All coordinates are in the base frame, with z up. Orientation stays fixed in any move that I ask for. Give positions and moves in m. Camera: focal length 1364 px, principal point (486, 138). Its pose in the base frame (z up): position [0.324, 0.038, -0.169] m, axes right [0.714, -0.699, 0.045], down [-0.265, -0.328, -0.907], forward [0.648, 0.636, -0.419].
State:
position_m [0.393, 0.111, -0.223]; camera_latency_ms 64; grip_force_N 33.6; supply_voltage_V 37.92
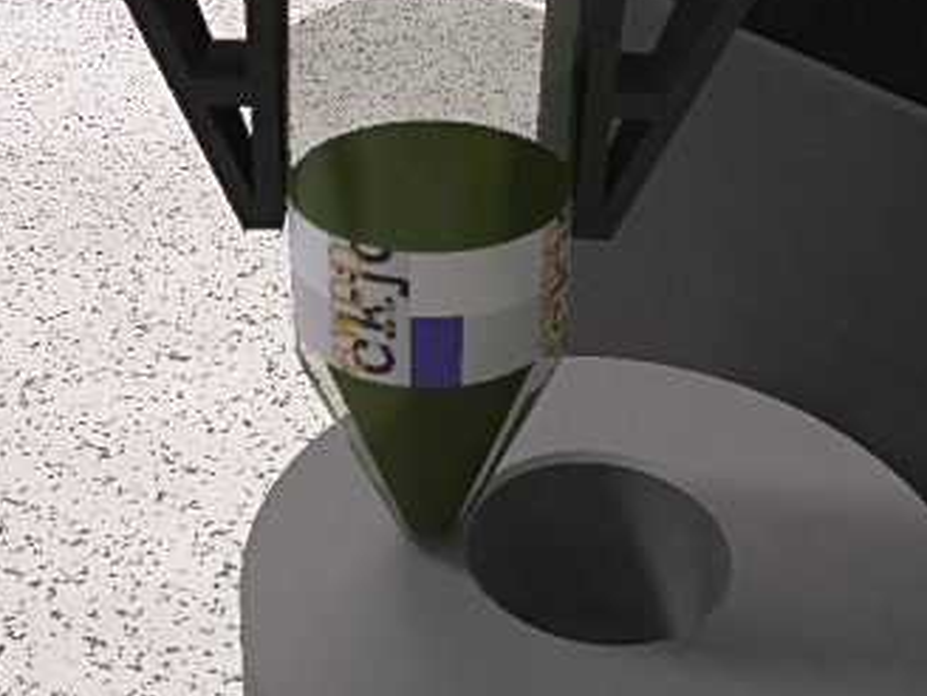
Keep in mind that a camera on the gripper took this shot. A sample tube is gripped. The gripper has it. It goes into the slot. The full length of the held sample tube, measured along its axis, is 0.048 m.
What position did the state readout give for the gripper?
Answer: [0.393, 0.111, -0.223]
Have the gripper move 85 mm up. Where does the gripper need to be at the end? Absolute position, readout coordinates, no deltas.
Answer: [0.393, 0.111, -0.138]
